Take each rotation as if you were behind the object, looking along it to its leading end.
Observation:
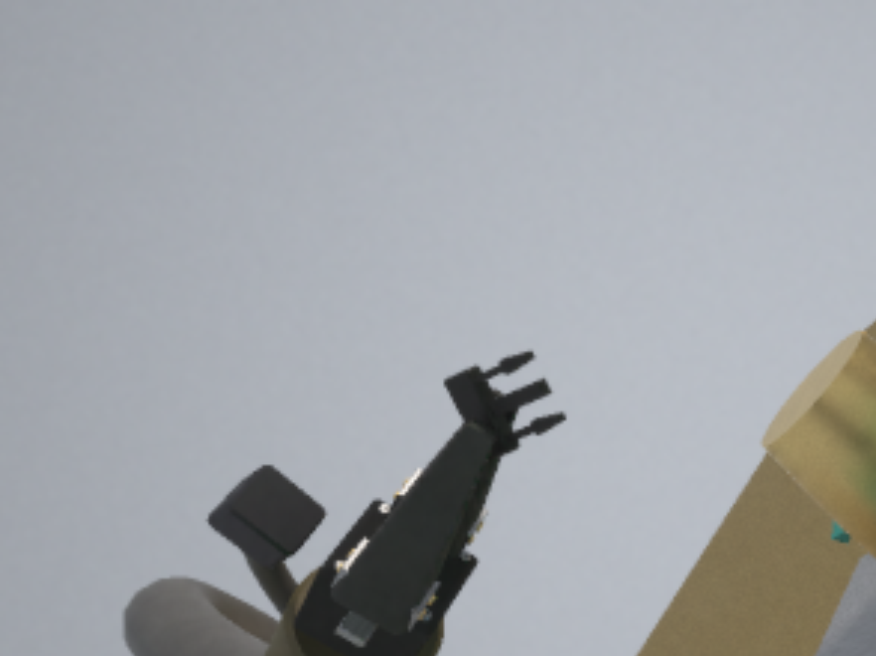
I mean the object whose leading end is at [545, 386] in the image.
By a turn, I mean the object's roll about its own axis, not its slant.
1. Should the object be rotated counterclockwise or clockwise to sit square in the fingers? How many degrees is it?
Clockwise, 20°

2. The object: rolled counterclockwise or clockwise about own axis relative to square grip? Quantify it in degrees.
Counterclockwise, 20°
